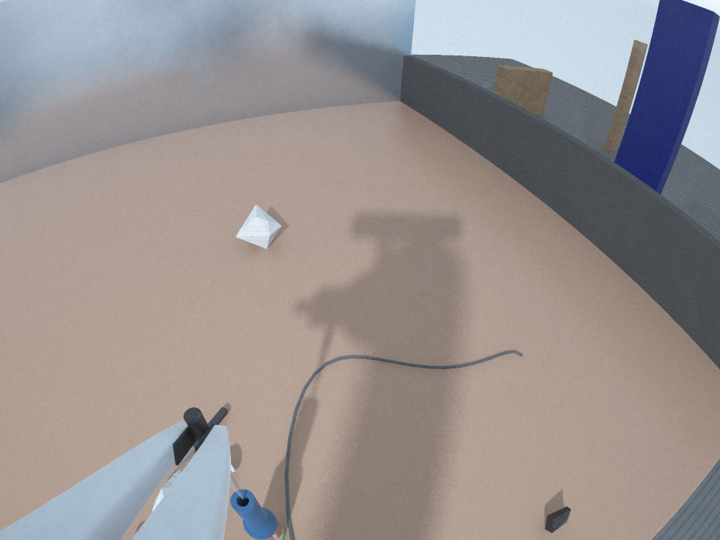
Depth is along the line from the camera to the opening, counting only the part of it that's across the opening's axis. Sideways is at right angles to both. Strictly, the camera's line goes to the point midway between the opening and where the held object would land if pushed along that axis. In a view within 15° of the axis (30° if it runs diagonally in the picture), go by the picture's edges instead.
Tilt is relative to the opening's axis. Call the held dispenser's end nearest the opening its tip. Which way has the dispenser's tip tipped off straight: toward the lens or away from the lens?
Toward the lens, by 5°.
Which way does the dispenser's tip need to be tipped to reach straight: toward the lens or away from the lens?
Away from the lens, by 5°.
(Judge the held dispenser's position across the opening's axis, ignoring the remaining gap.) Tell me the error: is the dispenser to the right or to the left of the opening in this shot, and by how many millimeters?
To the right, 1 millimeter
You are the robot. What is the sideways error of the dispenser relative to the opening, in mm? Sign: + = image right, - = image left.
+1 mm
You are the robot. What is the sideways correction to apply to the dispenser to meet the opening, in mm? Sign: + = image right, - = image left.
-1 mm
